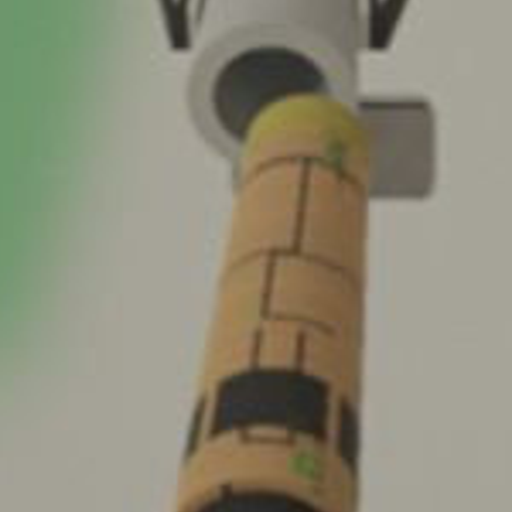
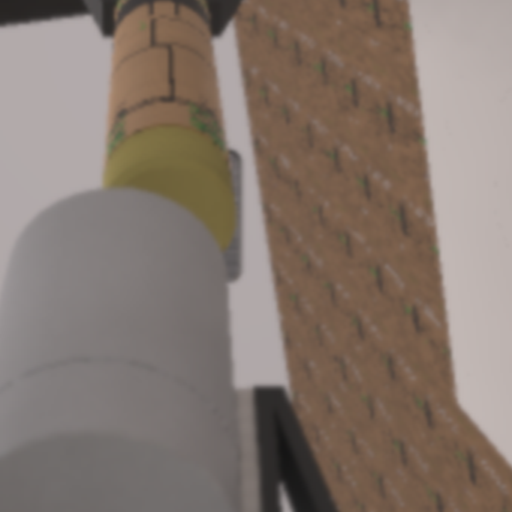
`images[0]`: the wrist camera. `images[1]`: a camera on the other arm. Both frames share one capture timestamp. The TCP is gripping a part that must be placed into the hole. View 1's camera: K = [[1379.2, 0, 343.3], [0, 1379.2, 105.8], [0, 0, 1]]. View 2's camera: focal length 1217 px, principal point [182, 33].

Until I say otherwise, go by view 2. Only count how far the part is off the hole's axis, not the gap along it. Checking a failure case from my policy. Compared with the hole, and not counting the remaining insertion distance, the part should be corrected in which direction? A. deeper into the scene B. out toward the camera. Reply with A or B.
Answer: A

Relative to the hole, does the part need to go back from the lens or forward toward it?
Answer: Back from the lens, 0.8 mm.

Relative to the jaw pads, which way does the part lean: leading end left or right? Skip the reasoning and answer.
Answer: right

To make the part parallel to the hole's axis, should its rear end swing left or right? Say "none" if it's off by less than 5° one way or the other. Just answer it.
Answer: none

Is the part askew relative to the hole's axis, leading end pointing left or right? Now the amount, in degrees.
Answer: 1° right

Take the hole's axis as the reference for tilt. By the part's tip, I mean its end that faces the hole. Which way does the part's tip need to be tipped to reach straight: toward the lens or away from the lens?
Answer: Away from the lens, by 2°.
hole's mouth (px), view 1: [272, 99]
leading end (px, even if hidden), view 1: [308, 147]
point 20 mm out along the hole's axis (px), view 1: [265, 163]
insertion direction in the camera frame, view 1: [0.01, -0.48, 0.88]
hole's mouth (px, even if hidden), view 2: [117, 285]
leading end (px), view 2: [168, 221]
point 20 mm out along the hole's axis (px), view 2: [124, 204]
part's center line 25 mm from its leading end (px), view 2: [165, 143]
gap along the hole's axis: 14.5 mm
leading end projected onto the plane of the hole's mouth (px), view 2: [167, 282]
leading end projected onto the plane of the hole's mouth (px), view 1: [311, 102]

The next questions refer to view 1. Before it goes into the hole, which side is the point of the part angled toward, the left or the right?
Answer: It's angled toward the right.

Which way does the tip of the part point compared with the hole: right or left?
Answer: Right
